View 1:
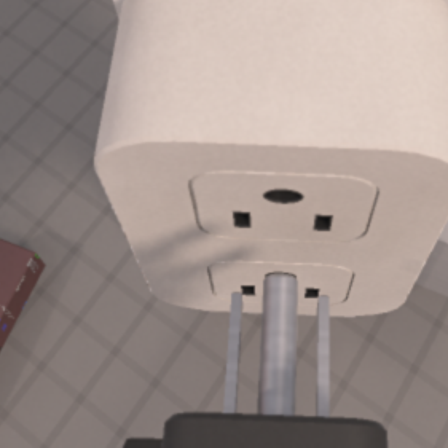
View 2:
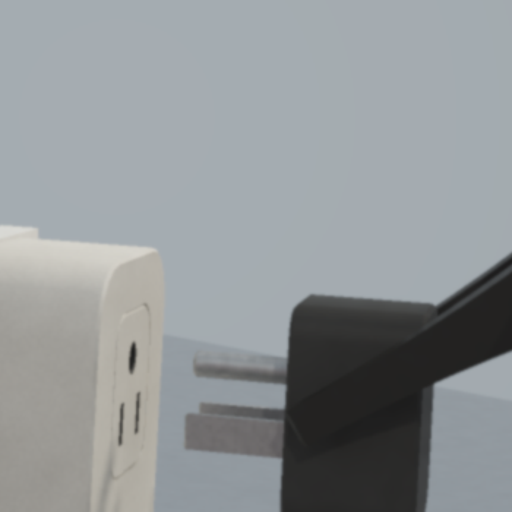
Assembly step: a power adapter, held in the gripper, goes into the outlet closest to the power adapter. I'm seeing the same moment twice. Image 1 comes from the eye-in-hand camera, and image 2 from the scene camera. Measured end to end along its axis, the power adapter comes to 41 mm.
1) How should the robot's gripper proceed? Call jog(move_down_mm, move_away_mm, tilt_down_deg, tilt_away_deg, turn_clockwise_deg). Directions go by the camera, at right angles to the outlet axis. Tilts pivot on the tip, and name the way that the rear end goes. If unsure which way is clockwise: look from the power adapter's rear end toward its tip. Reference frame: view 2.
jog(0.0, -0.1, 0, 0, 0)
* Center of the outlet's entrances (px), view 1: (282, 210)
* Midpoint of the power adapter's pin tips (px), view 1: (280, 288)
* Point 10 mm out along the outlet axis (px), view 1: (280, 278)
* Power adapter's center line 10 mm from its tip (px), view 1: (277, 365)
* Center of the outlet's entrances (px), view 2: (130, 390)
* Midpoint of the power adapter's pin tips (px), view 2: (193, 396)
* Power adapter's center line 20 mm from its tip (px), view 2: (304, 406)
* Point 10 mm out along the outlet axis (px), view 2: (185, 395)
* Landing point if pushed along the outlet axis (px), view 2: (131, 390)
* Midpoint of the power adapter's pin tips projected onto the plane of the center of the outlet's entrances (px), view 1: (283, 210)
